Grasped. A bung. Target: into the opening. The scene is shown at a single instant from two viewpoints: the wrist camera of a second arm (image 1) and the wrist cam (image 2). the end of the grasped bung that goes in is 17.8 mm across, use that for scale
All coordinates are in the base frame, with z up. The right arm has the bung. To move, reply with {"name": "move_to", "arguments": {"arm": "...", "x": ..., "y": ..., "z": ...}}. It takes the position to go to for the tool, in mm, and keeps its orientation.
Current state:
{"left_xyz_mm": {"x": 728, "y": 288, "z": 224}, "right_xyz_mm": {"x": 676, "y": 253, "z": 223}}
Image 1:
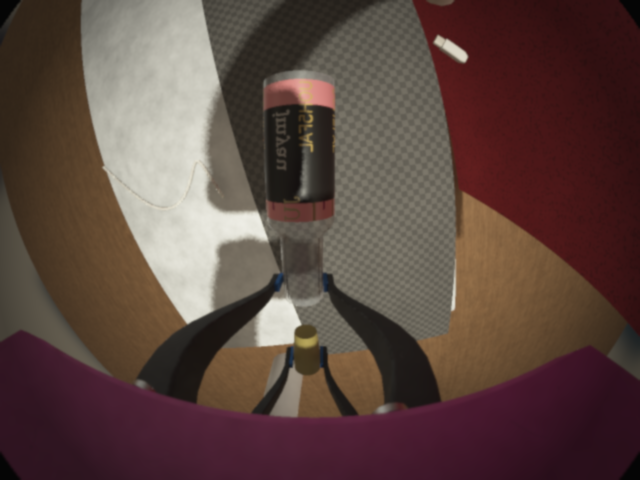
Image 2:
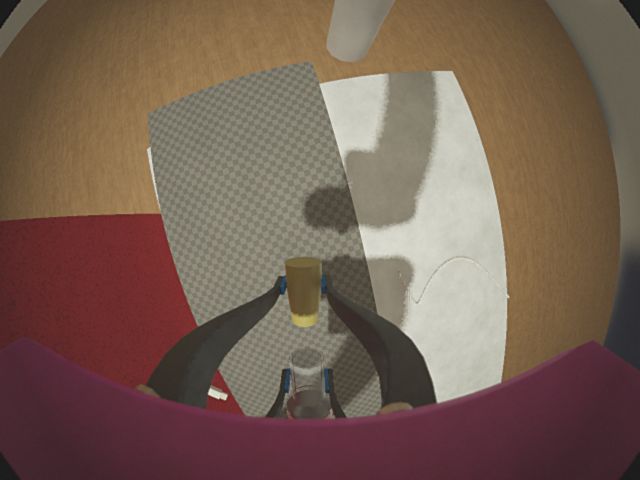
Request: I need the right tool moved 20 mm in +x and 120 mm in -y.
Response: {"name": "move_to", "arguments": {"arm": "right", "x": 696, "y": 133, "z": 223}}
